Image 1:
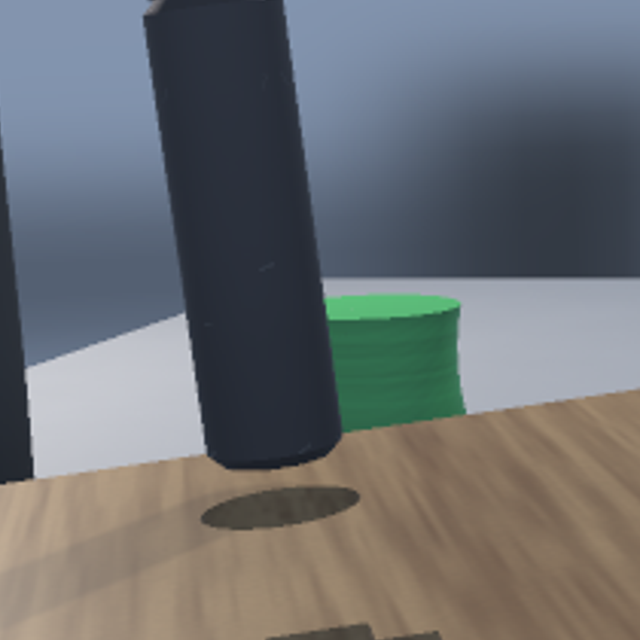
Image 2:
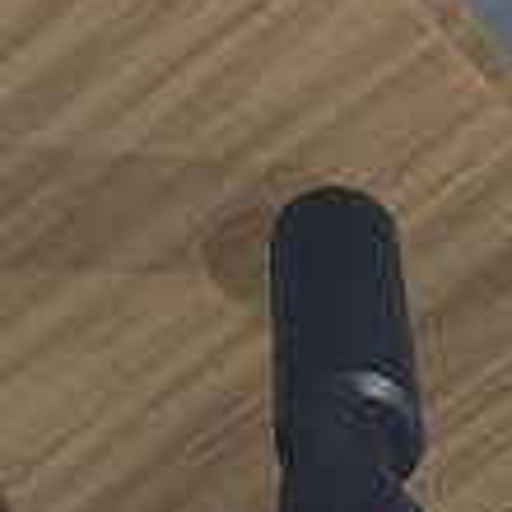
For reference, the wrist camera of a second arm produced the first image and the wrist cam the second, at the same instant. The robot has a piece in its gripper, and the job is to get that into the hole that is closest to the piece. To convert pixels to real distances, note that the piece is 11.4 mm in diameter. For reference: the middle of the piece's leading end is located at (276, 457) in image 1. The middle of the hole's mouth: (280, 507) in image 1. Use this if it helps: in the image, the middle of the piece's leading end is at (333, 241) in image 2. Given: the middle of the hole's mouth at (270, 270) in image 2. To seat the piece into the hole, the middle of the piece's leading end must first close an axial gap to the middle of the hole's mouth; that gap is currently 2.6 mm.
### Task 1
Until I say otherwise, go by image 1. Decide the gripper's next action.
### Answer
Shift the piece 7 mm towards the camera. Then guide it straight in.
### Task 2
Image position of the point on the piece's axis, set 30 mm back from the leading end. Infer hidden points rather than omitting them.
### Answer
(225, 96)
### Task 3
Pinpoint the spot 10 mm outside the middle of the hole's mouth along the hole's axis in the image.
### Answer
(262, 383)
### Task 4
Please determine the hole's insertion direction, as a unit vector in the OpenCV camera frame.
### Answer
[0.14, 0.98, 0.12]
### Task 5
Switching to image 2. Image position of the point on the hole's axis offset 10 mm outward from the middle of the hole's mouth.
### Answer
(272, 317)
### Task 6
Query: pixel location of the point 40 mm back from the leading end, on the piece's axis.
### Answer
(351, 456)
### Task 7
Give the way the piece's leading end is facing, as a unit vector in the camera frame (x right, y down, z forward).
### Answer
[-0.05, -0.45, 0.89]
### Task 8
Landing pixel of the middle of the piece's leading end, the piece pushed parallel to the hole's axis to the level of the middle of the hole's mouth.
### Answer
(332, 229)
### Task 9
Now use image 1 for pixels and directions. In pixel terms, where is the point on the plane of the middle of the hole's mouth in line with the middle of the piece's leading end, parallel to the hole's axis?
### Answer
(281, 487)
